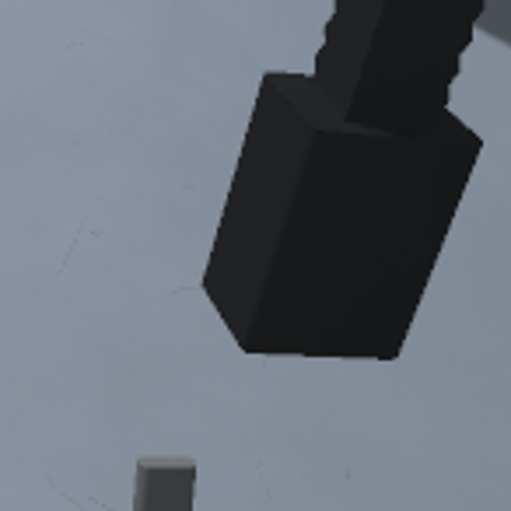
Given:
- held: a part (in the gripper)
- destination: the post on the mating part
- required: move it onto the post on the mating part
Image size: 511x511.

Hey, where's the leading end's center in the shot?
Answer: (296, 322)
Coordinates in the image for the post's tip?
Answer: (166, 461)
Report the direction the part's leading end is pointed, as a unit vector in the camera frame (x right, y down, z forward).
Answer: [-0.15, 0.82, 0.55]
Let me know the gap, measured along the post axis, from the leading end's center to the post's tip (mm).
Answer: 13.2
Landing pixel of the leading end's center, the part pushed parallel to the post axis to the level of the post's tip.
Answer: (280, 452)
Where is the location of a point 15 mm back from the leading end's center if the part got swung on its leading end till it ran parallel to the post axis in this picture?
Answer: (316, 161)
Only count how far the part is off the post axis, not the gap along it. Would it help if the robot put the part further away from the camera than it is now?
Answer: No
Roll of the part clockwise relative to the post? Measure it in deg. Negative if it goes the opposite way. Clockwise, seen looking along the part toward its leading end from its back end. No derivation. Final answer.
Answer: -7.1
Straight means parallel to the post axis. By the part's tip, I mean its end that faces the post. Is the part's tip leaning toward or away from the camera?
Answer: It's leaning away from the camera.
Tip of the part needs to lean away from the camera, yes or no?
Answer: No
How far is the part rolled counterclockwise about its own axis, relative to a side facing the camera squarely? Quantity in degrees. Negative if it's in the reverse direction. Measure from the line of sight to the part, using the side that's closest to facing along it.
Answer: 30.4
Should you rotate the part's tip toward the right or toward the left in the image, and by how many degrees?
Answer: Toward the right, 10.2°
